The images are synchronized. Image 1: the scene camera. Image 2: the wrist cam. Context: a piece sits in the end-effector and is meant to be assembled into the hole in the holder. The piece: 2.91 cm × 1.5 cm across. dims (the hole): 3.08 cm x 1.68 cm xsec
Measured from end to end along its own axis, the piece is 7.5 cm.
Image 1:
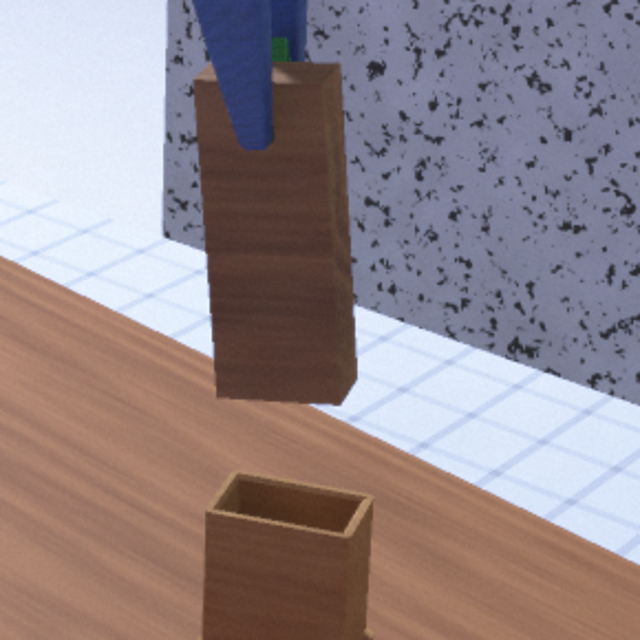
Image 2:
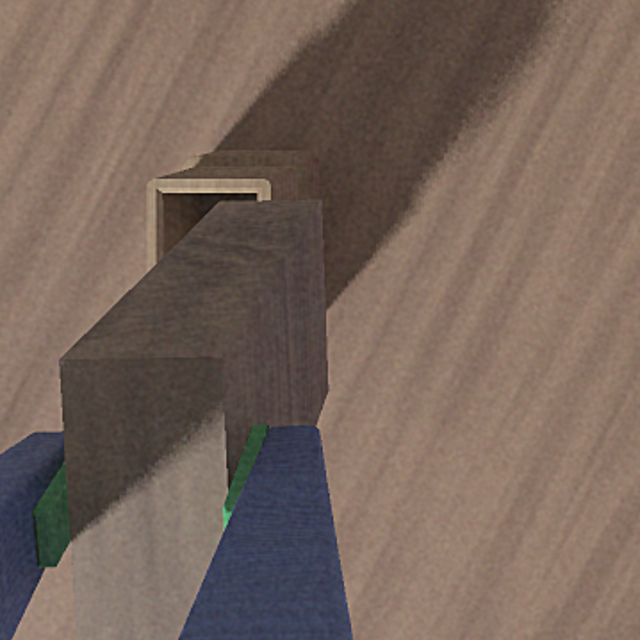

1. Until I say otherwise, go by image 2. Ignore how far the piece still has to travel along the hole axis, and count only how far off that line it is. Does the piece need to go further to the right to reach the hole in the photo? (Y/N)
N
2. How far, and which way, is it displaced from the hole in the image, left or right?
17.0 mm right
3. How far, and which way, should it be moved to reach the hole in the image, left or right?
17.0 mm left
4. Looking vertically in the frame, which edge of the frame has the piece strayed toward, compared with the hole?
The top edge
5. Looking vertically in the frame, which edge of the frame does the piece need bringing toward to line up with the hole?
The bottom edge
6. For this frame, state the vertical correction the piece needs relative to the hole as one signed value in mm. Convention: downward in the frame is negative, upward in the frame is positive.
-3.1 mm
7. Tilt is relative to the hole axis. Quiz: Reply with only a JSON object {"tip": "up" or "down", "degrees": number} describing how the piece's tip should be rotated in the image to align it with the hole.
{"tip": "down", "degrees": 6}
